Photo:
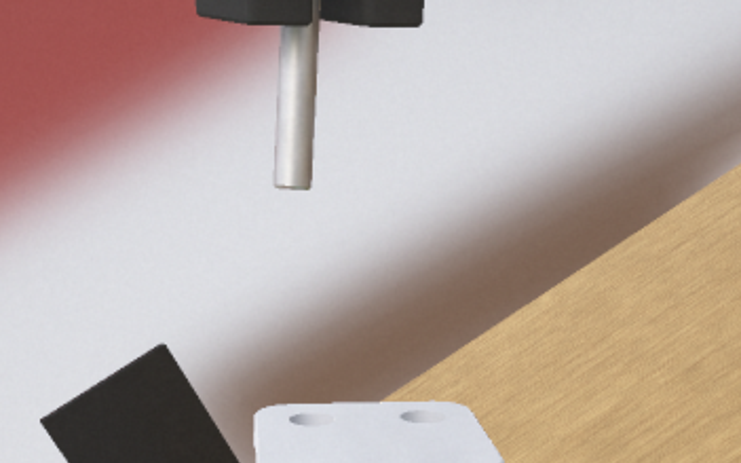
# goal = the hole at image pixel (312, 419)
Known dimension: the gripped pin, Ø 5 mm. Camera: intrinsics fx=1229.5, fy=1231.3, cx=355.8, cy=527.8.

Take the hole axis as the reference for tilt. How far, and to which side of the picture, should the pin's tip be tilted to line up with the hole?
3.6° to the right
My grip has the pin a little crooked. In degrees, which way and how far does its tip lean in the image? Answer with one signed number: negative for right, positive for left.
3.6°
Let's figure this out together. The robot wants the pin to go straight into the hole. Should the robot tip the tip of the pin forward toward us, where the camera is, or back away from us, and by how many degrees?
Back away from us, 7.8 degrees.
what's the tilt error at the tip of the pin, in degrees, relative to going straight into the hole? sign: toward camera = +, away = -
+7.8°
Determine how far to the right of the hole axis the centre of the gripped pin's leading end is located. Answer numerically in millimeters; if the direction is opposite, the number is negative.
-2.2
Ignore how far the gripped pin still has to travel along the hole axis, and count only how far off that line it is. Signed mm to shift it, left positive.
-2.2 mm
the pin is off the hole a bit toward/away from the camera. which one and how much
away, 15.5 mm
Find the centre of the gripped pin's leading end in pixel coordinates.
[292, 189]
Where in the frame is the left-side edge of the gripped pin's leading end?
[273, 188]
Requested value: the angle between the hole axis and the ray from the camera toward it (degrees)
73.9 deg
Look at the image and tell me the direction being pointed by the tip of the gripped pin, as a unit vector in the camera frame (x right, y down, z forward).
[-0.06, 0.97, 0.23]
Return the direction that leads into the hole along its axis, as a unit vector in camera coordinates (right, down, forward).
[0.00, 0.93, 0.36]
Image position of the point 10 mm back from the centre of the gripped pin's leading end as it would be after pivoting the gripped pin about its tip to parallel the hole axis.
[291, 108]
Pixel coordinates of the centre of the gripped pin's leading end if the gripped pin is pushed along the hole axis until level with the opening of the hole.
[295, 388]
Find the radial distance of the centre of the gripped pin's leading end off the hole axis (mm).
15.6 mm
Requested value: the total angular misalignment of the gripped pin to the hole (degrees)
8.5 deg
